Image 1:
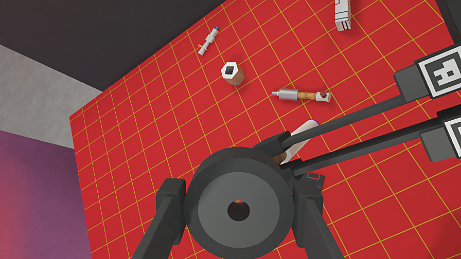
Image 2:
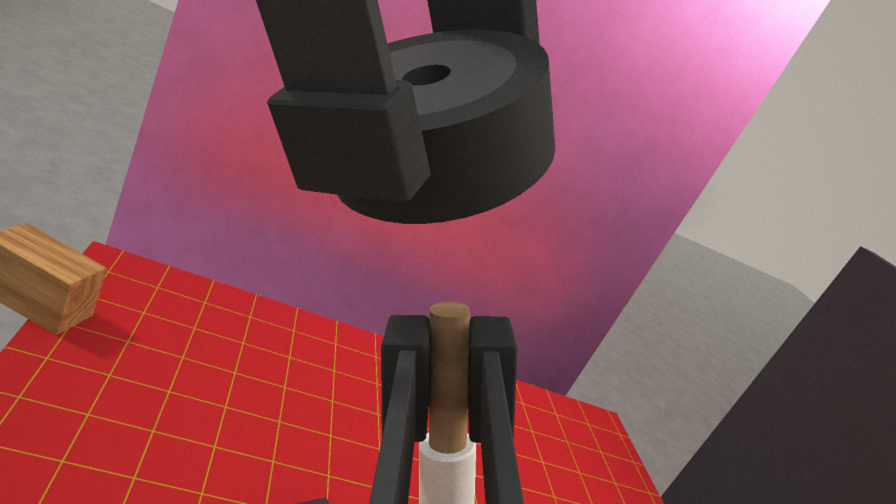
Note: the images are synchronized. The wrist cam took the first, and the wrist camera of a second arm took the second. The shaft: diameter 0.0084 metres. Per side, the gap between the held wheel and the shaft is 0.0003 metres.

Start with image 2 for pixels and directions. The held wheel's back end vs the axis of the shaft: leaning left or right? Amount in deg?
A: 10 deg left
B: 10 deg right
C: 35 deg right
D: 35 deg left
A
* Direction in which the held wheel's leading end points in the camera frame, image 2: [0.16, 0.79, 0.59]
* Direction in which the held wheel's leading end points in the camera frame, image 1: [0.03, -0.19, 0.98]
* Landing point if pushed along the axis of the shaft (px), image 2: [441, 305]
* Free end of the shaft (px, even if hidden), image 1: [263, 169]
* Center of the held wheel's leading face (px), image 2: [443, 161]
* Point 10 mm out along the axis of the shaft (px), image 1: [257, 174]
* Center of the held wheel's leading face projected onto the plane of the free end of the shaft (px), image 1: [261, 173]
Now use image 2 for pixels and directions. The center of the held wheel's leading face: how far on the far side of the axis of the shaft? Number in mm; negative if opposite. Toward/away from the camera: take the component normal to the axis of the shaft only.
+2
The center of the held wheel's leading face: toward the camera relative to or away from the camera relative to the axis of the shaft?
Away
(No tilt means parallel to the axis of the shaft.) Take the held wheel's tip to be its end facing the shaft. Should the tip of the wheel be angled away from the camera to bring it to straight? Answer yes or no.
no
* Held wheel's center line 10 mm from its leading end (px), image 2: [434, 114]
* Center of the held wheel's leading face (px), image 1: [238, 193]
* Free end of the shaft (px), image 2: [449, 309]
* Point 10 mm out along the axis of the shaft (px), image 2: [450, 263]
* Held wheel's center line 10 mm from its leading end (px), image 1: [238, 202]
